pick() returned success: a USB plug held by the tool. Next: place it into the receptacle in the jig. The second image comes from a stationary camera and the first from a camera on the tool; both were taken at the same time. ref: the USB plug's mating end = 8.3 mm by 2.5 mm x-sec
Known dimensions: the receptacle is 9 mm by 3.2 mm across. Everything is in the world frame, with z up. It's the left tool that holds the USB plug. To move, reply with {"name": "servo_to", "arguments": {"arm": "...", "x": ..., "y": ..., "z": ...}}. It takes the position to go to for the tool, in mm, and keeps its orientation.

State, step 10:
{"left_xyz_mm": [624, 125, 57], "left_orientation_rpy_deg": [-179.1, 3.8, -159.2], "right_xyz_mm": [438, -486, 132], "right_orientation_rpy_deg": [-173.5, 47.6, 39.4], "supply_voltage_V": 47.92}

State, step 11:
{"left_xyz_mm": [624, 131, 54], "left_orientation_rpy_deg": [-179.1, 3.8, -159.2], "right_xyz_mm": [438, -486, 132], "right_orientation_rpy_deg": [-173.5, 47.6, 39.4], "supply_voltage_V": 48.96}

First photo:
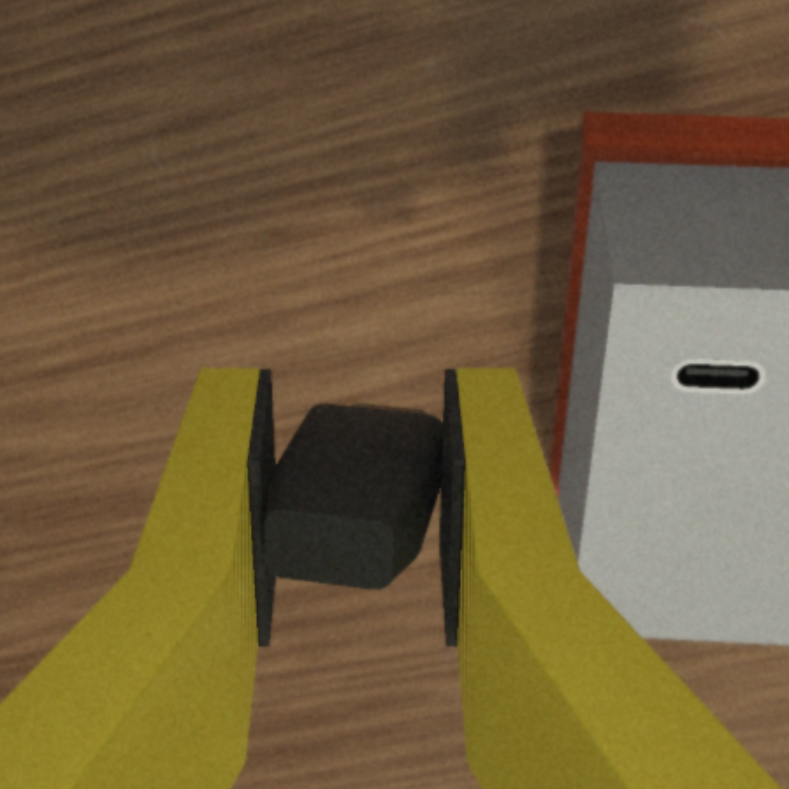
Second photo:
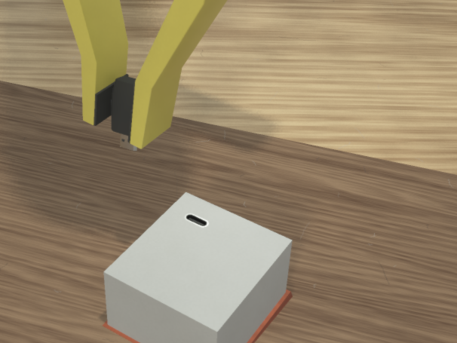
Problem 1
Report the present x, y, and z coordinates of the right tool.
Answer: [438, -486, 132]
